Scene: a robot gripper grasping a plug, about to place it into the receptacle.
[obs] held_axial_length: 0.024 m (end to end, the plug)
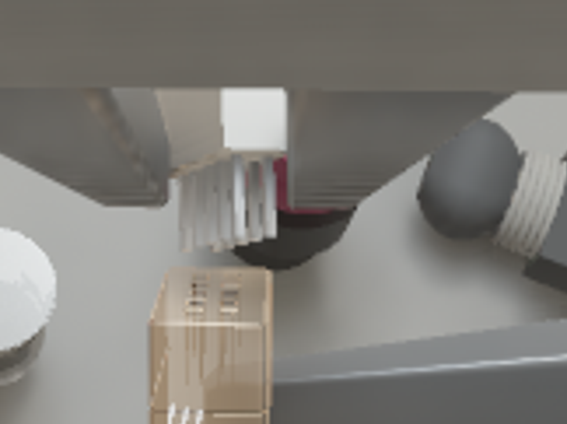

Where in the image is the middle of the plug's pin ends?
(226, 244)
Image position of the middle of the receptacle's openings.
(213, 293)
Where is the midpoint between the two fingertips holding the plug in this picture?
(228, 176)
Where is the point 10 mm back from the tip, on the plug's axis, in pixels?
(222, 151)
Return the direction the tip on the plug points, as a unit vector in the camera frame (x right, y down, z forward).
[0.05, 0.99, -0.13]
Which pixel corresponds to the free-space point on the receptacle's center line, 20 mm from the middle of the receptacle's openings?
(213, 110)
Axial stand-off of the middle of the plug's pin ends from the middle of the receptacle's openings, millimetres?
6.0 mm
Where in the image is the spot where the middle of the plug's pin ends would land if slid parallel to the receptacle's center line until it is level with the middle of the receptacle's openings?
(226, 298)
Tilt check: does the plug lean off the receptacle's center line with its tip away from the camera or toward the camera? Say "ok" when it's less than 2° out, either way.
Toward
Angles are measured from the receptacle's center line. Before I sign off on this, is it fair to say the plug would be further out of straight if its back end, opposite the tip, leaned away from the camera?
Yes
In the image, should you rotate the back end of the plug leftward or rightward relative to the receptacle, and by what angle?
Rightward, 2°
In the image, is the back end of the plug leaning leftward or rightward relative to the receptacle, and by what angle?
Leftward, 2°
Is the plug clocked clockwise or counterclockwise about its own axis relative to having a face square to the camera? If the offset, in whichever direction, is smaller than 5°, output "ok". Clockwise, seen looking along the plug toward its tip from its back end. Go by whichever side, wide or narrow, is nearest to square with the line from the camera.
Counterclockwise
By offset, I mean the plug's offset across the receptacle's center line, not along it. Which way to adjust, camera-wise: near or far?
Far.
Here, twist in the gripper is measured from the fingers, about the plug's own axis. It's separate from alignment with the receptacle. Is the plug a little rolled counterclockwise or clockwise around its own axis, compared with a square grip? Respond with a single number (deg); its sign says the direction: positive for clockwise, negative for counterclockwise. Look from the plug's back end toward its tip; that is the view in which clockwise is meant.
-26
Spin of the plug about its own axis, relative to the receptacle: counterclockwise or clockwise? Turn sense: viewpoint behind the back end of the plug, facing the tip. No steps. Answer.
Counterclockwise
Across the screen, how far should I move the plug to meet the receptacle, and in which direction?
1.4 mm to the left
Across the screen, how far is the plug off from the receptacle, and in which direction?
1.4 mm to the right
